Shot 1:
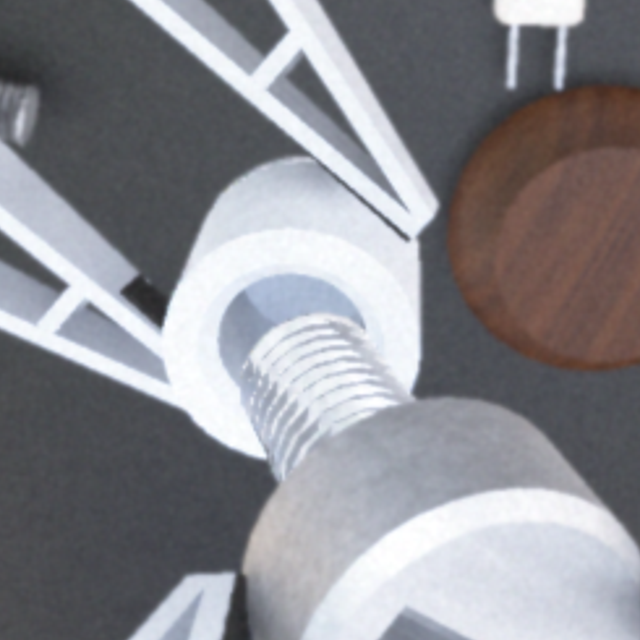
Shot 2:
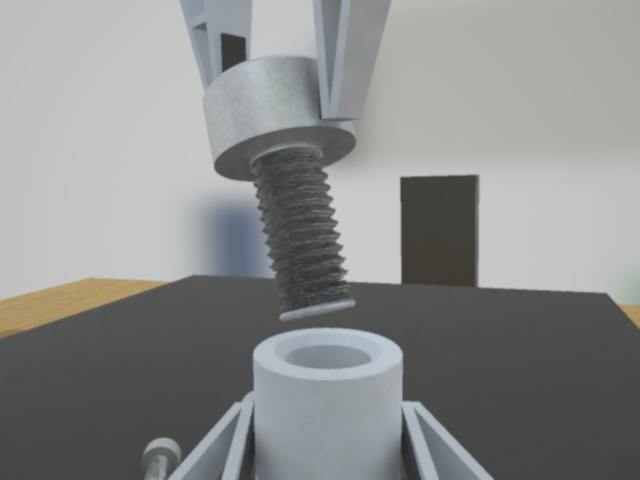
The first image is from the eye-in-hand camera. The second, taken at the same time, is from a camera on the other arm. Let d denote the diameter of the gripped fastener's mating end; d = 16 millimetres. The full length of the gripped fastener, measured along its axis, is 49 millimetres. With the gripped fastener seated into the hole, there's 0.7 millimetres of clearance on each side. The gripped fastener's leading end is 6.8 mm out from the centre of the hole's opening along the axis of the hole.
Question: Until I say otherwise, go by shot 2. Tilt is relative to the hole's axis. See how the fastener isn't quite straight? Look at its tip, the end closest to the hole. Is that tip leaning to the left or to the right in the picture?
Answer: Right
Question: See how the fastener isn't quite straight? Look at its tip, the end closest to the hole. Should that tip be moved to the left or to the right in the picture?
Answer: Left
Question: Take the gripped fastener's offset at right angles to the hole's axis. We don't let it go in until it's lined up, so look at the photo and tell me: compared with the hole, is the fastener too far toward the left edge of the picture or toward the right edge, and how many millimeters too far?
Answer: Toward the left edge, 1.9 mm
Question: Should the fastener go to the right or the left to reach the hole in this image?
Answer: The right
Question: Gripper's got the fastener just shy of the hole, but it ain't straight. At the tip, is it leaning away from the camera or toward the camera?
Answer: Toward
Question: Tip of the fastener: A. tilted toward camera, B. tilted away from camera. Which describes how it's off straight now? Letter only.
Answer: A
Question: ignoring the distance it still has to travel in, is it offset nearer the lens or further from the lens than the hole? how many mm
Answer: further from the lens, 1.6 mm
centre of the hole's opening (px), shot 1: (291, 350)
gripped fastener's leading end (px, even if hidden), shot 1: (308, 375)
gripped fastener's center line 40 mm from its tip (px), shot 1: (442, 601)
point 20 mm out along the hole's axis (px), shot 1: (273, 440)
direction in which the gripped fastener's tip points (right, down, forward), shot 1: [-0.36, -0.33, 0.88]
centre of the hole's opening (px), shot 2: (327, 349)
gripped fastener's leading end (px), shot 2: (318, 313)
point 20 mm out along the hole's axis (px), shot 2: (327, 249)
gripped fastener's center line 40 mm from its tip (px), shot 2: (280, 128)
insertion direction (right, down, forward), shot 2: [0.00, 0.99, 0.11]
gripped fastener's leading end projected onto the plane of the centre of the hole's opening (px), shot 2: (318, 346)
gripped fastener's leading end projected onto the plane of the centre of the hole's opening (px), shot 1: (313, 347)
